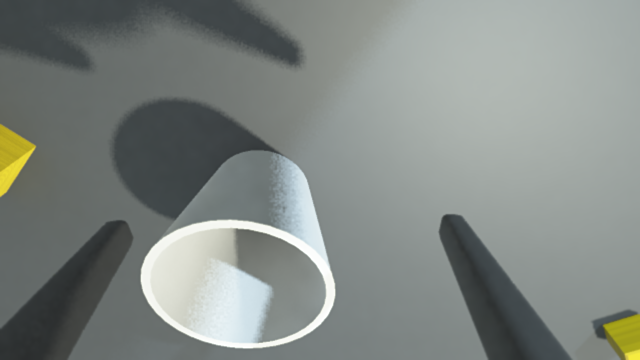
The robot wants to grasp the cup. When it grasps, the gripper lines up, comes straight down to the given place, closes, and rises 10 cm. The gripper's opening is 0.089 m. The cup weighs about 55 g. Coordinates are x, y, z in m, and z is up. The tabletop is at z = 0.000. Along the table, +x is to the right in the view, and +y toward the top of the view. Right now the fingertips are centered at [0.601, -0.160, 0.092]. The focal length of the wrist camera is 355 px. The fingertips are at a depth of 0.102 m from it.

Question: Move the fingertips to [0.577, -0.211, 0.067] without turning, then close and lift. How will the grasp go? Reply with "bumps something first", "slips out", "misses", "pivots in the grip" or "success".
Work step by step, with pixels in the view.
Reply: Open fingertips: [135, 282] and [344, 278]
Their height above the table: 0.067 m
Way in: clear.
The fingers overlap it by 0.006 m from their tips.
Width at the pads: 0.077 m
Once gripped, the pads press on it head-on.
Weight: about 55 g
Center of mass: [253, 230], 0.004 m horizontally from the middle of where it's gripped
The pads can hold that.
Answer: success

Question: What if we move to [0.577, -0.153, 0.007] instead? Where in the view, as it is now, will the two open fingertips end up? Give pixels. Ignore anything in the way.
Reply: [151, 100] and [338, 97]

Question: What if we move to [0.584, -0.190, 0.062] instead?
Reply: [143, 238] and [363, 233]

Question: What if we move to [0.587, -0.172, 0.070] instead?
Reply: [127, 214] and [376, 210]

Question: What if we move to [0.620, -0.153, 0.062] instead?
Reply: [217, 157] and [472, 152]

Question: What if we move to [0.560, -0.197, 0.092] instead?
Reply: [43, 312] and [301, 307]
